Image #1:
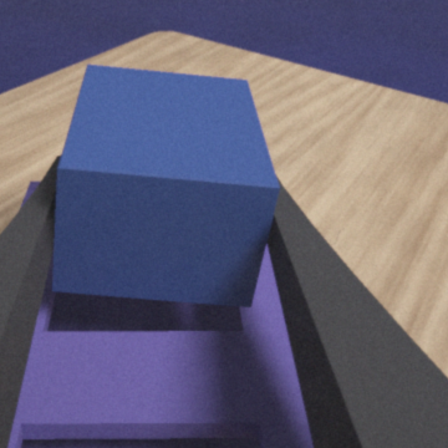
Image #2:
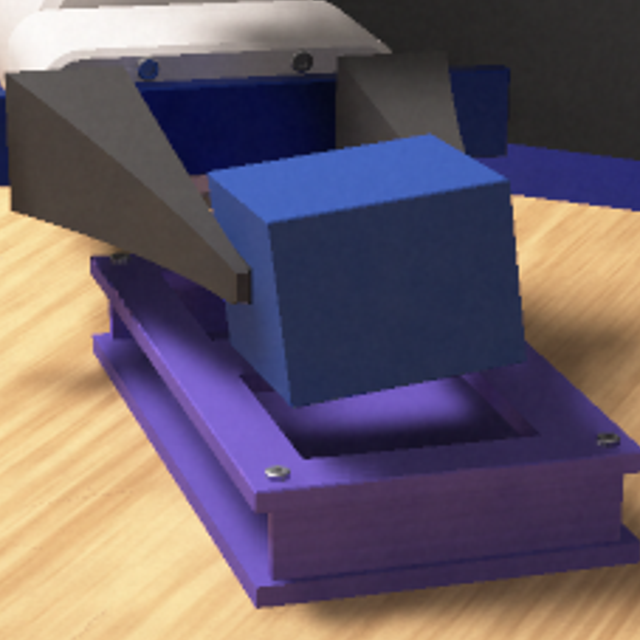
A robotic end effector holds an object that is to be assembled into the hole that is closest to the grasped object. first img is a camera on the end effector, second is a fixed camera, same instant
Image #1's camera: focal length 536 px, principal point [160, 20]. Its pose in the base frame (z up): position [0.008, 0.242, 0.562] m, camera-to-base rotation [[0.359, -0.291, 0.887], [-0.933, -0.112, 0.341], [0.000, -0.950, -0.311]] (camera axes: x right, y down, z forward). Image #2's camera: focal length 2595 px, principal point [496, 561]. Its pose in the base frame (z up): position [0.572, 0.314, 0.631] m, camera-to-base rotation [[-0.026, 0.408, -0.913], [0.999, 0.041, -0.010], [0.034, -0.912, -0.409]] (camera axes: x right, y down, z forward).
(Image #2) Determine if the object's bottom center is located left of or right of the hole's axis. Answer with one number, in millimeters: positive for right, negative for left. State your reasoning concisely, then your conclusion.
Bottom at [374, 353], hole at [386, 404]
Gap along the axis ≈ 10.1 mm
Pushed straight in, it lands at [374, 404]
Its miss has a component of 11.9 px left
Scale that way ≈ 5.32 px/mm
Offset = 11.9 / 5.32 = 2.2 mm
=> -2.2
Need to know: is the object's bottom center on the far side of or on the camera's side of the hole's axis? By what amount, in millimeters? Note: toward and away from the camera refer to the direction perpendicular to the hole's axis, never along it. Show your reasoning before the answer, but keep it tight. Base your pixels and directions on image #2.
Image #2: bottom at [374, 353], hole at [386, 404]
Image #1: bottom at [153, 226], hole at [145, 257]
Let g be the gap along the axis, d the offset away from image #2's camera, and s the offset to the right in image #2
s ≈ -2.2 mm
In image #2 it looks 9.3 mm out along the axis: 0.94 g + 0.35 d = 9.3
In image #1 it looks 7.3 mm out along the axis: 0.74 g - 0.63 d + 0.22 s = 7.3
Solving: g = 10.1 mm, d = -0.5 mm
=> 0.5 mm to the camera's side
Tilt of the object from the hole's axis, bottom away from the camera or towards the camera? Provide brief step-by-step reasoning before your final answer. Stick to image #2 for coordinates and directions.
If it were straight, the object would be seen about 70° from end-on
It's seen about 73° from end-on
Its upper end leans 73 - 70 = 3° away from the camera, so its bottom points towards the camera
=> towards
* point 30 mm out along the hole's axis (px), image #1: [144, 160]
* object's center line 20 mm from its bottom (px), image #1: [162, 164]
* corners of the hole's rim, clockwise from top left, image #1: [72, 203], [221, 203], [243, 331], [42, 331]
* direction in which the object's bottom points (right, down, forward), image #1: [-0.11, 0.92, 0.38]
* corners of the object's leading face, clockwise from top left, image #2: [230, 345], [449, 304], [527, 362], [291, 409]
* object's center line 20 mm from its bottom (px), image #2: [362, 250]
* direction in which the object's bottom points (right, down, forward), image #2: [0.09, 0.92, 0.38]
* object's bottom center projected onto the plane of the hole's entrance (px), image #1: [153, 258]
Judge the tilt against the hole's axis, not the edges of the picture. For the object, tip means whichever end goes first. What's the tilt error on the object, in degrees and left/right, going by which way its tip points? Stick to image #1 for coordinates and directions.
6° left
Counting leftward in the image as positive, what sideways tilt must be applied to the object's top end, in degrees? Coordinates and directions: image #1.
6°
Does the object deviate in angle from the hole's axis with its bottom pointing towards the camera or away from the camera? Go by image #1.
away
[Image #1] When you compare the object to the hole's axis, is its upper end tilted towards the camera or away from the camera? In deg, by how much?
4 degrees towards
